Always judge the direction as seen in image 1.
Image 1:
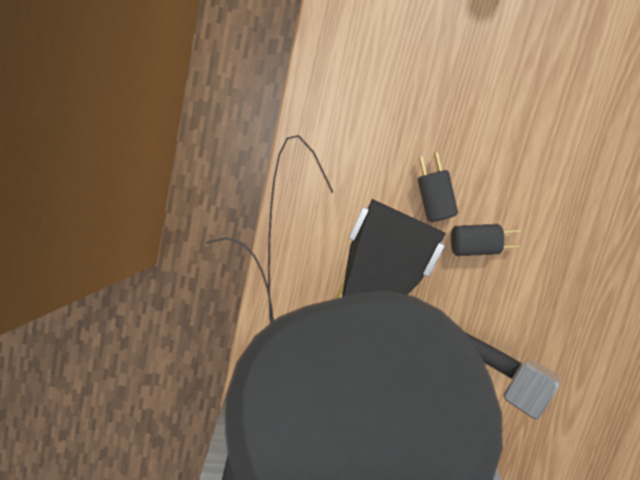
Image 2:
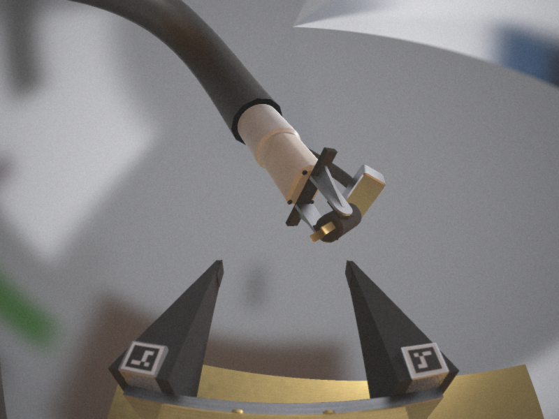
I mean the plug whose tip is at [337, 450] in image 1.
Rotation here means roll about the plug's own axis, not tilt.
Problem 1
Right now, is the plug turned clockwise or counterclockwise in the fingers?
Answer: counterclockwise
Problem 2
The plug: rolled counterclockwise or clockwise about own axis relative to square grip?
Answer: counterclockwise
